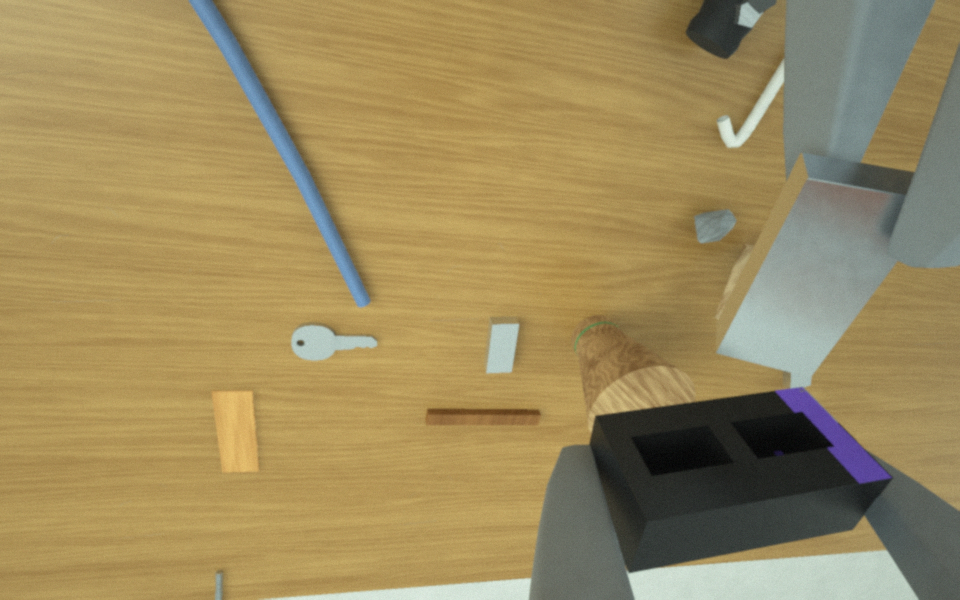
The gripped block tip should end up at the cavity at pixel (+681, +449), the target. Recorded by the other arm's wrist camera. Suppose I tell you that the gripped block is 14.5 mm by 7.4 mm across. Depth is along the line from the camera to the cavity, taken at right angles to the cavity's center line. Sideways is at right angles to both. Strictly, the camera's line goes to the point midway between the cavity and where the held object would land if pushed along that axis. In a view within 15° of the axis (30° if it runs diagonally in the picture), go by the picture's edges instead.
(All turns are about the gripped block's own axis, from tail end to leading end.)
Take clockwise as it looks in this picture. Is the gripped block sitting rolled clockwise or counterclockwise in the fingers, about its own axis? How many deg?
30° clockwise
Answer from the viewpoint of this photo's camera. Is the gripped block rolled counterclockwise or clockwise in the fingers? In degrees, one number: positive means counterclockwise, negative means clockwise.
-30
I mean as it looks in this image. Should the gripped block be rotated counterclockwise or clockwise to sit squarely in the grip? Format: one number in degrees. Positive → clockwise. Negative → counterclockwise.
-30
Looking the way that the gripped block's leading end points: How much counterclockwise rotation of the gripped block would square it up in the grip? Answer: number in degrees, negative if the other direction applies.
30
